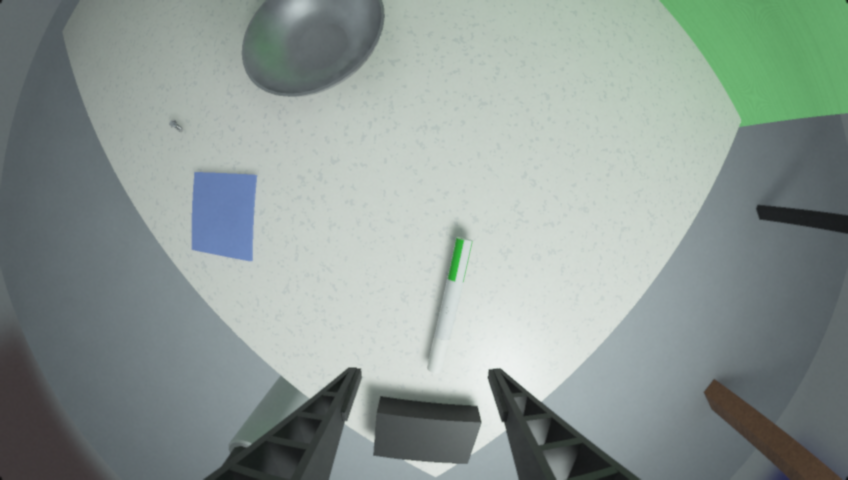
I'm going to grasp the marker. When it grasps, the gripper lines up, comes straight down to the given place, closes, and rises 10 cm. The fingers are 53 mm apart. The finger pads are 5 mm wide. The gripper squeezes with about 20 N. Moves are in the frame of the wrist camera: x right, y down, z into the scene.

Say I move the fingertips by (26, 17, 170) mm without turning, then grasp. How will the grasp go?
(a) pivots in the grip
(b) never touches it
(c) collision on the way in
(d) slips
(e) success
e

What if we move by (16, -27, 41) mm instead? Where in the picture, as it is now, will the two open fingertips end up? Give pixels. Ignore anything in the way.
(404, 294) and (502, 294)

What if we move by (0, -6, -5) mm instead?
(359, 363) and (490, 364)

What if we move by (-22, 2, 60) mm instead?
(347, 333) and (432, 336)

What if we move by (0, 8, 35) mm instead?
(375, 358) and (473, 359)

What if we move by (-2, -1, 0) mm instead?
(356, 369) and (481, 370)

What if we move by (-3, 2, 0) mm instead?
(355, 376) and (479, 377)

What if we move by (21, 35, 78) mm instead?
(416, 371) and (492, 369)

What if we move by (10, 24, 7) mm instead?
(390, 412) and (502, 410)
